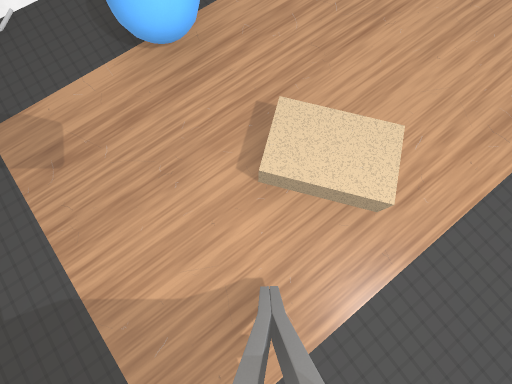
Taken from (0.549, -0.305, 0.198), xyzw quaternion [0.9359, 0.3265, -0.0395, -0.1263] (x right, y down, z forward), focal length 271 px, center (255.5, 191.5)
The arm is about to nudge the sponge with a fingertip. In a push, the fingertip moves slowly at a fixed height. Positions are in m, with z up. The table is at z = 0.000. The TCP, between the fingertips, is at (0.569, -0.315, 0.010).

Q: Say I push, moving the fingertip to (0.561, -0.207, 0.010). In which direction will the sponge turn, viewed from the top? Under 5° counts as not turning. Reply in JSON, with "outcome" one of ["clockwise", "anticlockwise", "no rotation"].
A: {"outcome": "anticlockwise"}

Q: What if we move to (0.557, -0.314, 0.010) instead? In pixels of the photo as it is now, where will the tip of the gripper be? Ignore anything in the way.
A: (255, 284)

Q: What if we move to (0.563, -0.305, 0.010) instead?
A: (269, 279)

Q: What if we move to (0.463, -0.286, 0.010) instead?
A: (178, 169)
